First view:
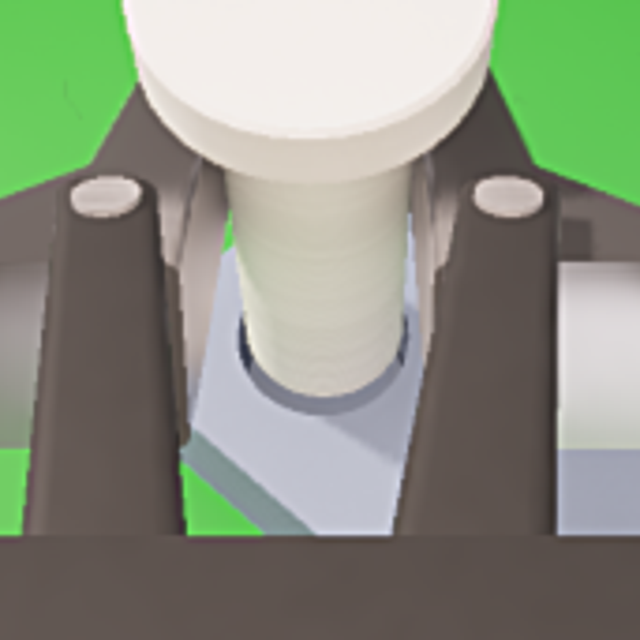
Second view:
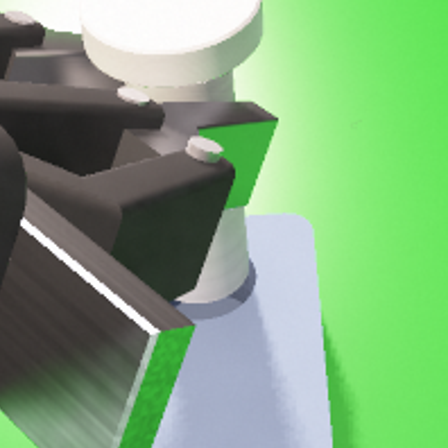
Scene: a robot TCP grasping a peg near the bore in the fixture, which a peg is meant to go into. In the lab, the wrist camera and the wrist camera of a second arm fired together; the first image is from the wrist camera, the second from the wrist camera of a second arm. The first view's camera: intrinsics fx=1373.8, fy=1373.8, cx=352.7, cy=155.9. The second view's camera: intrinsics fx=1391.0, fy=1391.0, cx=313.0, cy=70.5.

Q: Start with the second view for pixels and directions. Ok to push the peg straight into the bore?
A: Yes. It's lined up and straight, so slide it straight in.
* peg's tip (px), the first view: (324, 323)
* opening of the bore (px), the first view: (323, 335)
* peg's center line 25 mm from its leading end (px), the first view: (320, 206)
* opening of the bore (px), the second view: (202, 279)
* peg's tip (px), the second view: (201, 267)
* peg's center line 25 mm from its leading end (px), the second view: (188, 160)
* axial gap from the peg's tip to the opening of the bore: 3.3 mm
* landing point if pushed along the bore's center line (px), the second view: (202, 280)
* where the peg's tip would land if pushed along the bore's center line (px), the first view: (325, 336)
